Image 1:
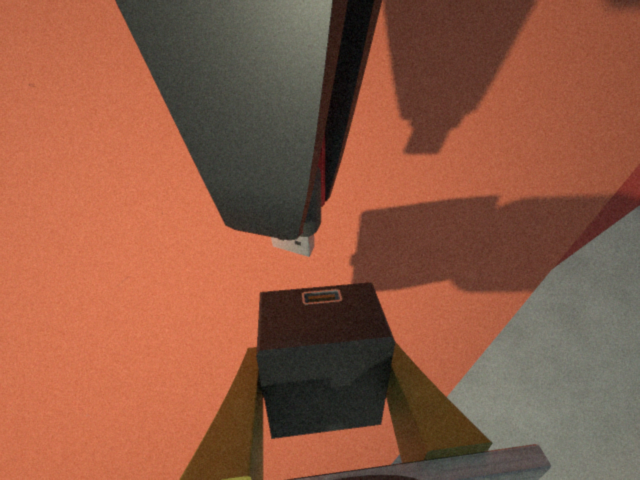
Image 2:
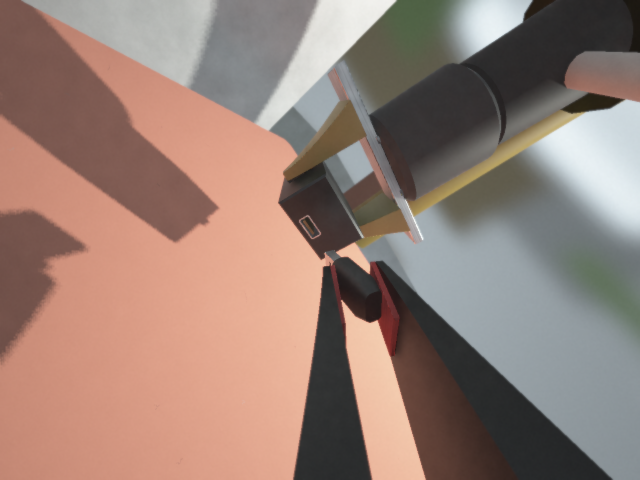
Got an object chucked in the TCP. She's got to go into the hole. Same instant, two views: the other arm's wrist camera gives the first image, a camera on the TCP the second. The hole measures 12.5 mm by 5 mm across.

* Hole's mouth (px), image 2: x=310, y=227

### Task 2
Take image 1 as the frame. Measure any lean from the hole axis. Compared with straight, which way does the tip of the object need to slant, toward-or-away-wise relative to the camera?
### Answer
Toward the camera
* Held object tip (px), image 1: x=293, y=246
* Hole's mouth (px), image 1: x=321, y=296
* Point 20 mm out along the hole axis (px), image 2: x=311, y=247
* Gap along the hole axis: 0.0253 m
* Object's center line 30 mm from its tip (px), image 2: x=365, y=298
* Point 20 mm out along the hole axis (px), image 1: x=321, y=250
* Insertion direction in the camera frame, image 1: [0.01, 0.84, 0.54]
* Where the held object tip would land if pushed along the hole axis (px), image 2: x=325, y=235
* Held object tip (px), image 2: x=330, y=262

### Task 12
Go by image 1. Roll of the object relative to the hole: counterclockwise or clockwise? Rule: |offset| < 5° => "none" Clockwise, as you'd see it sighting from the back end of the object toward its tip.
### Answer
Clockwise
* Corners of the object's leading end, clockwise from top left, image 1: x=278, y=235, x=315, y=245, x=309, y=257, x=272, y=246
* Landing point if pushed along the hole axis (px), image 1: x=297, y=307

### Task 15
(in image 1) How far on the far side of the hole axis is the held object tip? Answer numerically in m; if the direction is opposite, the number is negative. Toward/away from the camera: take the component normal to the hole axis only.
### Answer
-0.0050

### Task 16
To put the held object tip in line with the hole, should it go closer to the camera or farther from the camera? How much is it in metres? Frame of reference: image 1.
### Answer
Farther, 0.0050 m

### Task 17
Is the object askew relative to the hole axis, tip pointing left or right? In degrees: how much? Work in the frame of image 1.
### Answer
Right, 1.2°

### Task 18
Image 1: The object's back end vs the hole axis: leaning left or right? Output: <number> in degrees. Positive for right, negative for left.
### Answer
-1.2
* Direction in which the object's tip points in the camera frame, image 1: [0.01, 0.60, 0.80]

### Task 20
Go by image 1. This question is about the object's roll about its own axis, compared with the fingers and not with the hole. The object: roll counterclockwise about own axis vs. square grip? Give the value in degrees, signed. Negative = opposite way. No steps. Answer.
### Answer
1.2
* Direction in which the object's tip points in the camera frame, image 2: [-0.38, -0.34, 0.86]

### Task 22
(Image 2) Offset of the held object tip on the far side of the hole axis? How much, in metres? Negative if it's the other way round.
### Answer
0.0060
